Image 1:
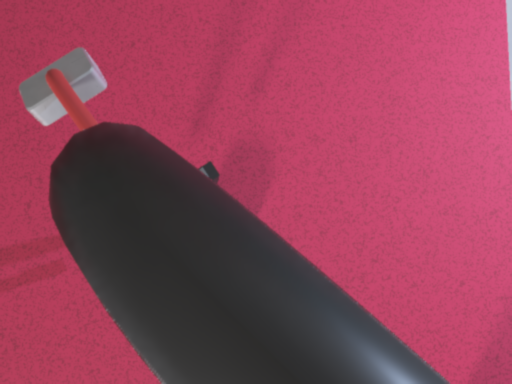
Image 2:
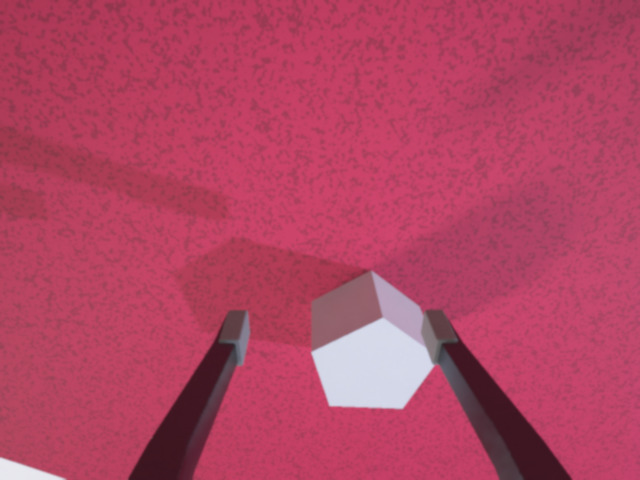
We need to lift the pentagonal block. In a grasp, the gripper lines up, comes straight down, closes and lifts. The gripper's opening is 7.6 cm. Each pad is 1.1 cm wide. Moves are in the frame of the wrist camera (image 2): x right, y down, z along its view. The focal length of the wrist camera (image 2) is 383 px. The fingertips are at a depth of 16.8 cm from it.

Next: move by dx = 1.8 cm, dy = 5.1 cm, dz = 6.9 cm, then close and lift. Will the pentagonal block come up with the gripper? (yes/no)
no

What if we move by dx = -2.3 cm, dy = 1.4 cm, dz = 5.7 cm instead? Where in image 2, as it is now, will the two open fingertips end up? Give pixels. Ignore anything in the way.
(227, 325) and (356, 324)

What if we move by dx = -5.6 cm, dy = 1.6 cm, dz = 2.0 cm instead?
(141, 345) and (297, 344)
